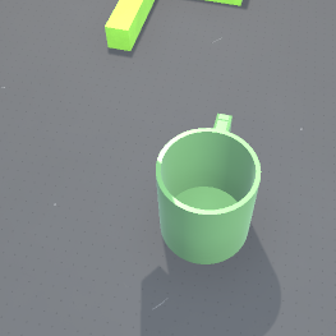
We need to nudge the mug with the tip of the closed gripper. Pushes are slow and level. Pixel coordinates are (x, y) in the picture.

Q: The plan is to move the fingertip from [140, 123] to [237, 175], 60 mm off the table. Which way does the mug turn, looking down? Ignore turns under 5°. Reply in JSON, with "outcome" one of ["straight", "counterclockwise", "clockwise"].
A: {"outcome": "clockwise"}
